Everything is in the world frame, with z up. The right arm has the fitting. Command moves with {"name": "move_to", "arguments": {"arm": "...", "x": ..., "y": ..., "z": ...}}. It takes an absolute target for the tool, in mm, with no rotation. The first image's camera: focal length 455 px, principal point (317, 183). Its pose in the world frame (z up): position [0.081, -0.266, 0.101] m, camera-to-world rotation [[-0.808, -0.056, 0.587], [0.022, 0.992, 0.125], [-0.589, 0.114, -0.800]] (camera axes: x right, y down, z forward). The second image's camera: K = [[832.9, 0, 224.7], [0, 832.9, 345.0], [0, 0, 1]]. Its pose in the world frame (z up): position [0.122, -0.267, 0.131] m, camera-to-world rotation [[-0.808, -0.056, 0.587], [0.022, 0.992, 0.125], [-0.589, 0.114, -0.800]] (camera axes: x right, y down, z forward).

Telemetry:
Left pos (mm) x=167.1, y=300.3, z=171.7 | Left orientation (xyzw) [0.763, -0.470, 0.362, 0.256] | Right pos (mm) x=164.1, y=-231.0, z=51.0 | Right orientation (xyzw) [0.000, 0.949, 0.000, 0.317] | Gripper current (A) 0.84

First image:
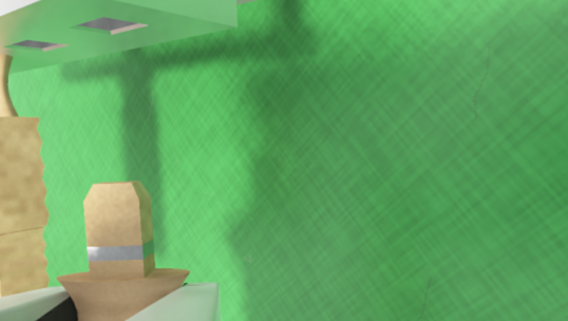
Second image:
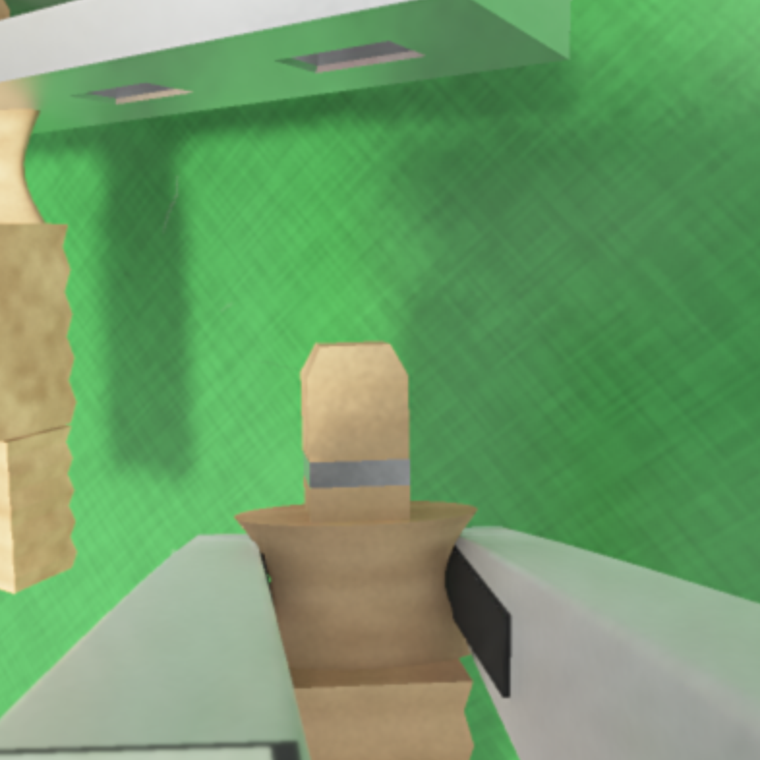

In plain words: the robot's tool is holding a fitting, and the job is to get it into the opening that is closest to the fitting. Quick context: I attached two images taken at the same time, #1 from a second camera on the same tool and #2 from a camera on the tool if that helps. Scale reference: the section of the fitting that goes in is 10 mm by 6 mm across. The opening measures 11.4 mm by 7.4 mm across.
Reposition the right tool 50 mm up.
{"name": "move_to", "arguments": {"arm": "right", "x": 164.1, "y": -231.0, "z": 101.0}}
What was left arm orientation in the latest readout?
[0.763, -0.470, 0.362, 0.256]
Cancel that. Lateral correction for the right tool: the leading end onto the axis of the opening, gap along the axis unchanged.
{"name": "move_to", "arguments": {"arm": "right", "x": 164.8, "y": -231.0, "z": 50.0}}
